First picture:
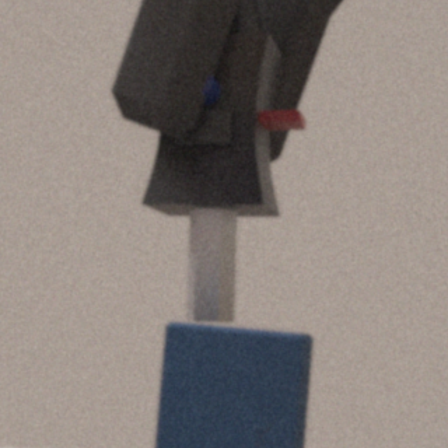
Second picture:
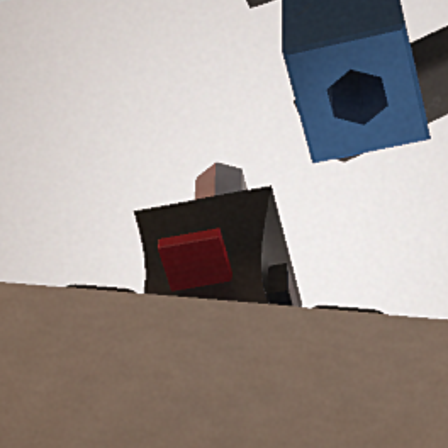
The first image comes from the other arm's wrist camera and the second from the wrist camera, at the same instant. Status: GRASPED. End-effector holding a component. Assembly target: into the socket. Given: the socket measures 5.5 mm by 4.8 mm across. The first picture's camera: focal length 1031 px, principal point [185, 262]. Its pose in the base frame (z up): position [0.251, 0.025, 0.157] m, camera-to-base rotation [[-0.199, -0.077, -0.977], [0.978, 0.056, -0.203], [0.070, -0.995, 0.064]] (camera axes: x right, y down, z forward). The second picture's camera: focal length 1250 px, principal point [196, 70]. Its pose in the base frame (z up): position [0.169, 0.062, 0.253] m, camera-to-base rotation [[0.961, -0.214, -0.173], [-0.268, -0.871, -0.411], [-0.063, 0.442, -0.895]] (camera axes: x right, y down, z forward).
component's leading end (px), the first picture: [210, 322]
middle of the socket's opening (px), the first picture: [243, 327]
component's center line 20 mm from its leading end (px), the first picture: [216, 122]
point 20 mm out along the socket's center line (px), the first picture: [263, 97]
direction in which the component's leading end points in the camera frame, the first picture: [-0.03, 1.00, -0.05]
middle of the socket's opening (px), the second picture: [357, 97]
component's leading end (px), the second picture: [222, 183]
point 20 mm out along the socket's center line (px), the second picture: [371, 223]
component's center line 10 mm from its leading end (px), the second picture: [219, 250]
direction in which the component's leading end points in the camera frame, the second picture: [0.04, -0.47, 0.88]
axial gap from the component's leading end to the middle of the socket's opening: 0.3 mm
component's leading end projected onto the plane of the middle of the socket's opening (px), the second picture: [222, 181]
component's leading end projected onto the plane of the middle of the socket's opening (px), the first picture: [209, 324]

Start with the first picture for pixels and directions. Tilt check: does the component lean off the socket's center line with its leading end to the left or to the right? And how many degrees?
right, 3°

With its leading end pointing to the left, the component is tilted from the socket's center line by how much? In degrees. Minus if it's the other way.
-3

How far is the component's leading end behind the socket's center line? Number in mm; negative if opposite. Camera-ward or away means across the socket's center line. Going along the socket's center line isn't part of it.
14.0

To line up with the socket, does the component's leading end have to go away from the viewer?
no

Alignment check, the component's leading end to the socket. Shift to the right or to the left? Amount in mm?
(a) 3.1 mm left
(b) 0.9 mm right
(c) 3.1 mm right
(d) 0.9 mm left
c

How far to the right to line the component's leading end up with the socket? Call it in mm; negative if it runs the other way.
3.1
